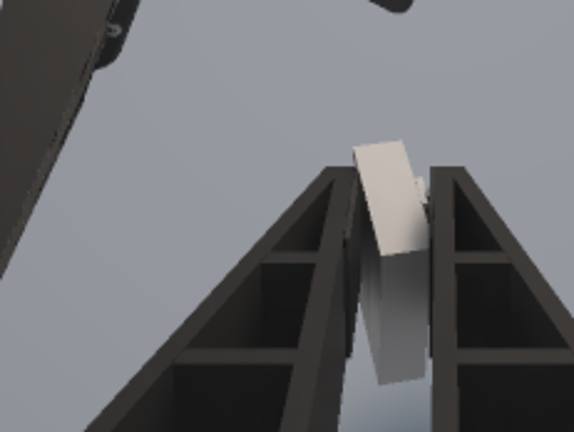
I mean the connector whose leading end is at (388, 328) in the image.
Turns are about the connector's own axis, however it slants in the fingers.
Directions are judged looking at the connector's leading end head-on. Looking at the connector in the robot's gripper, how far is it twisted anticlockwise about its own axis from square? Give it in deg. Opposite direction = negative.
-14
